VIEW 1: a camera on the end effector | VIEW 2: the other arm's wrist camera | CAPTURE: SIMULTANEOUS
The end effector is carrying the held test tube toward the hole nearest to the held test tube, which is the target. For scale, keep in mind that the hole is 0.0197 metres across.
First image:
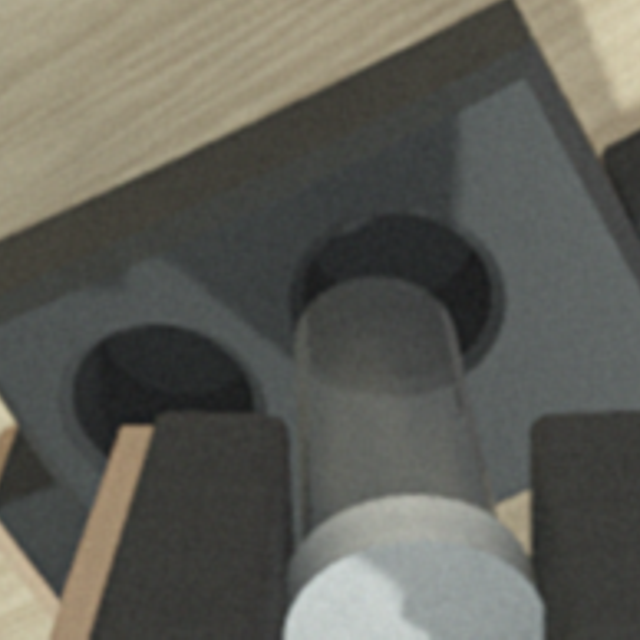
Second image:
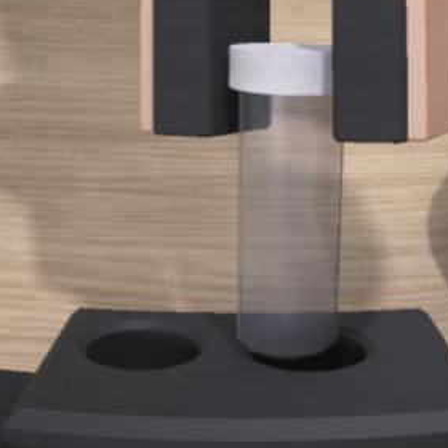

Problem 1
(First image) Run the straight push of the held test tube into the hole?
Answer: No. Swing the held test tube's tail end 2.0 degrees to the left and 2.5 degrees toward the viewer, pivoting on its tip. Shift the held test tube 2.6 mm to the right and 3.4 mm toward the viewer. Then guide it straight in.
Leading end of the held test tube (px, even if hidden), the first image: (374, 341)
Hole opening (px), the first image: (397, 303)
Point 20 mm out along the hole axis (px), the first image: (406, 393)
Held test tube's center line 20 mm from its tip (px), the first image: (388, 443)
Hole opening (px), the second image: (308, 344)
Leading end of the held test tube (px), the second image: (286, 339)
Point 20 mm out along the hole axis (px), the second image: (309, 234)
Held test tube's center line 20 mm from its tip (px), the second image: (289, 228)
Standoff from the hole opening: 2.0 mm
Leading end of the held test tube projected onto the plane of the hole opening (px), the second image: (286, 349)
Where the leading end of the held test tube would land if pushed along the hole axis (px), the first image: (374, 333)
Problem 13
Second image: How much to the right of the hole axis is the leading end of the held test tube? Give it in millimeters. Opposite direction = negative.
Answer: -3.7
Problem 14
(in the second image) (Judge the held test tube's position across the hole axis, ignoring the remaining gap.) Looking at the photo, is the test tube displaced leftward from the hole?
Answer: Yes
